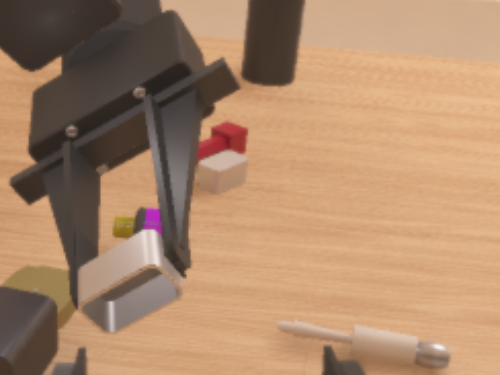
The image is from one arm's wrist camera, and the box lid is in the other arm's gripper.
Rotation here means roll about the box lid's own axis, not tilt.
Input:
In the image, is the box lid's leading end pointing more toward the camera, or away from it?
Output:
Toward
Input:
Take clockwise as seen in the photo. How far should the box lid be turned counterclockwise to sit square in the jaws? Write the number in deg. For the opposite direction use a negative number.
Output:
-4
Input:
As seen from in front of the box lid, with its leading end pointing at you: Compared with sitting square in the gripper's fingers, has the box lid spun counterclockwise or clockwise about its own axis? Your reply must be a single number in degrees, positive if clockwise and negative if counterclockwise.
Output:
-4
